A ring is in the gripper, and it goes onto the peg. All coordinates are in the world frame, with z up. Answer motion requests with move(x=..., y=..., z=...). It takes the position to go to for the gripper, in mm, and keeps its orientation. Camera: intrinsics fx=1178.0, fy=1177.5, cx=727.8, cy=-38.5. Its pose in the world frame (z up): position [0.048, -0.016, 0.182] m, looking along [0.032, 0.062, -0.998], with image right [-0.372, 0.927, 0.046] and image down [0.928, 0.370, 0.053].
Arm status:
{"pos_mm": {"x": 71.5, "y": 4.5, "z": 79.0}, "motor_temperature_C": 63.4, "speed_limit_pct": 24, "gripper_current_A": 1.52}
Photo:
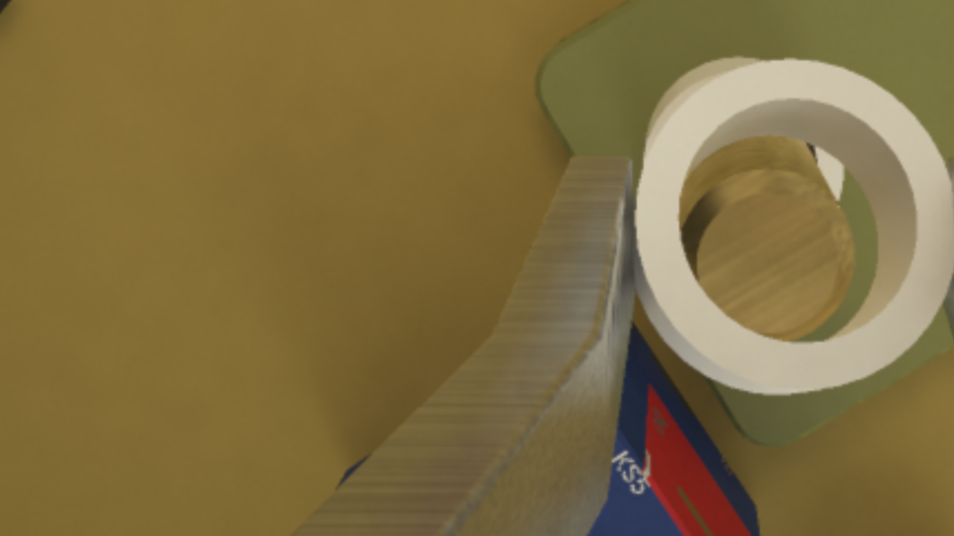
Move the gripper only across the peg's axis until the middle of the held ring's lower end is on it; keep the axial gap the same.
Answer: move(x=75.7, y=6.2, z=79.0)

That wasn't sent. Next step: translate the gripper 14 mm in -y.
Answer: move(x=71.5, y=-9.5, z=79.0)

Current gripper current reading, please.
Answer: 1.52 A
